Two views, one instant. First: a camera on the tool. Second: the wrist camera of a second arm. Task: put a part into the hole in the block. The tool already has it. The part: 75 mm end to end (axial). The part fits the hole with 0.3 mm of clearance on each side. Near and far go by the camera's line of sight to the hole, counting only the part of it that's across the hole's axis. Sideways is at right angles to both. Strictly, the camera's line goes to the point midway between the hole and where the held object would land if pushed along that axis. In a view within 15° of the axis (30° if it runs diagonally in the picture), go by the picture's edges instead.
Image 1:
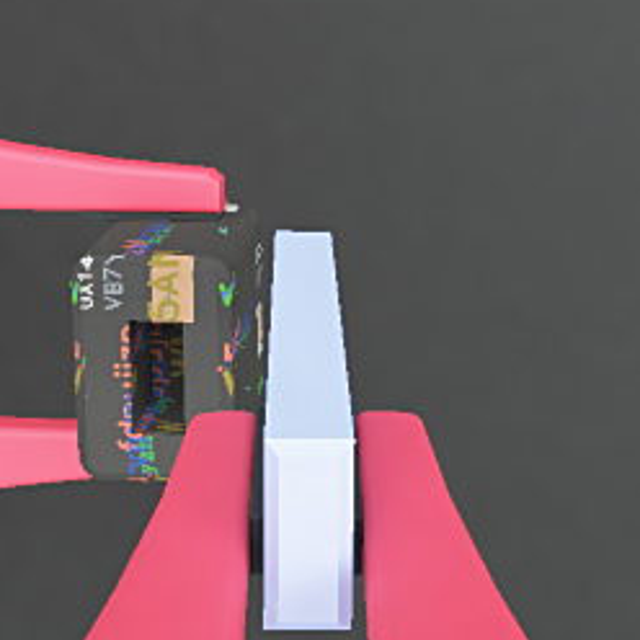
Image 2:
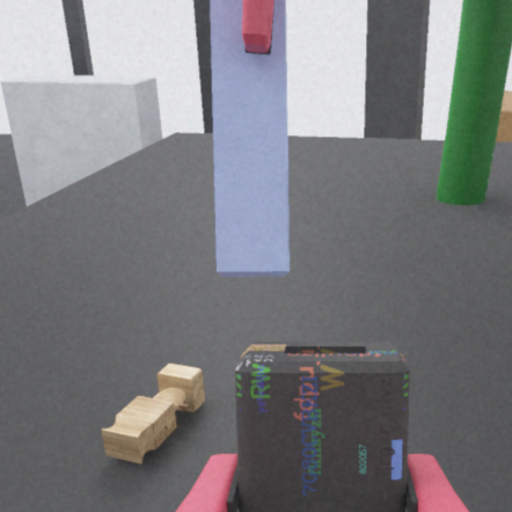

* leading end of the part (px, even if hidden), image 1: [302, 290]
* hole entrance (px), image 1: [157, 377]
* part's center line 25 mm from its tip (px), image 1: [303, 347]
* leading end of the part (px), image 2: [253, 276]
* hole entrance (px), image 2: [325, 349]
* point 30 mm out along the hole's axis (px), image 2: [325, 191]
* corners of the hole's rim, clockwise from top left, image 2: [285, 346], [365, 346], [367, 354], [283, 354]
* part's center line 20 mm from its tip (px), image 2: [252, 183]
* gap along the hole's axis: 12.2 mm
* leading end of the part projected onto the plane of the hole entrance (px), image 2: [255, 330]
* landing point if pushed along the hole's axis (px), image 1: [310, 266]
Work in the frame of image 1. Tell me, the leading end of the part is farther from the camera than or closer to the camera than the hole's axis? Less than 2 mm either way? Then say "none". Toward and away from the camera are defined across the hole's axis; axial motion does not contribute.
closer
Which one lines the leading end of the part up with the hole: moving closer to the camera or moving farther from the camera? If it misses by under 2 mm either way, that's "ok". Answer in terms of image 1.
farther
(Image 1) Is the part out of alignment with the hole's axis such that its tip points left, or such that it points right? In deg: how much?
5° left
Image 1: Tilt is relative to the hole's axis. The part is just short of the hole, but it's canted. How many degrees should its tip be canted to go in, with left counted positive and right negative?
-5°
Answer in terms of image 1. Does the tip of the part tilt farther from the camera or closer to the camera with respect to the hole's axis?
farther
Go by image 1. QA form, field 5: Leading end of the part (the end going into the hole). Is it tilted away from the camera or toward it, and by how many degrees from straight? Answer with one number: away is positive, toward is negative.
3°
